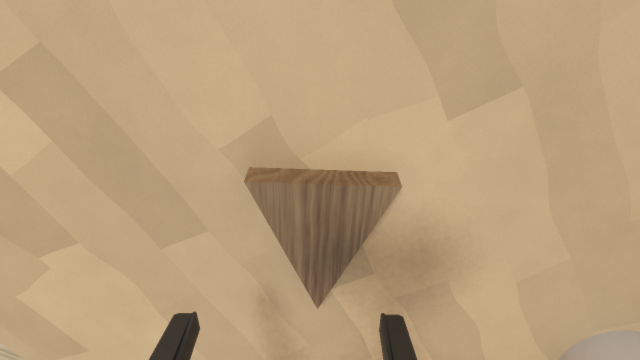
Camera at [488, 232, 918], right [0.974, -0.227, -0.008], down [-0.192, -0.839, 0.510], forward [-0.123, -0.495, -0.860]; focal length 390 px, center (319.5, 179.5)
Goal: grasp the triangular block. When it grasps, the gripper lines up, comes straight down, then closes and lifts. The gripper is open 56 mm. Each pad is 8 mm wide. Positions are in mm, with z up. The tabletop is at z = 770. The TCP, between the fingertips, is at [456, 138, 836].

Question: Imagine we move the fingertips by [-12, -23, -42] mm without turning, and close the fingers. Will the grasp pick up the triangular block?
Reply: No

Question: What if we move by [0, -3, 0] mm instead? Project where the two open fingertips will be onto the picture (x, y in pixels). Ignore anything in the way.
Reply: [202, 326] and [381, 328]

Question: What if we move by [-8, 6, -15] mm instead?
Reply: [181, 275] and [348, 276]

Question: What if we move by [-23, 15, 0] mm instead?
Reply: [107, 296] and [296, 298]
